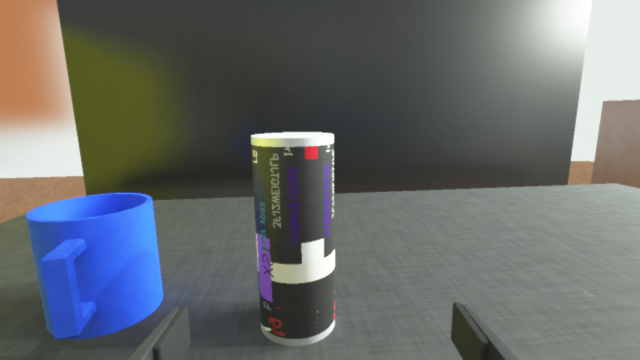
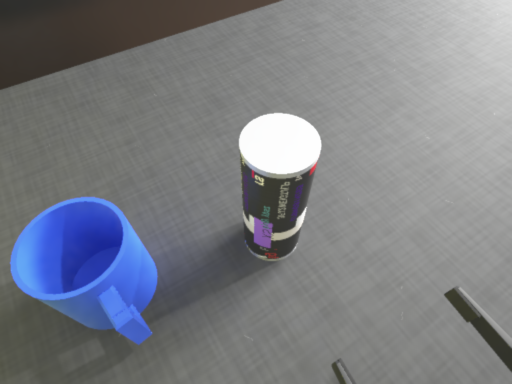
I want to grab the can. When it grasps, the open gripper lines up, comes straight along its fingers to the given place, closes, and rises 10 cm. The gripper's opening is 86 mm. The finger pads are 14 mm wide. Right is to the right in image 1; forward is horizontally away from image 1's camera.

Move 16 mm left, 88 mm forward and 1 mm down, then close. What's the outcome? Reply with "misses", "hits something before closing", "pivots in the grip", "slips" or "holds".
misses
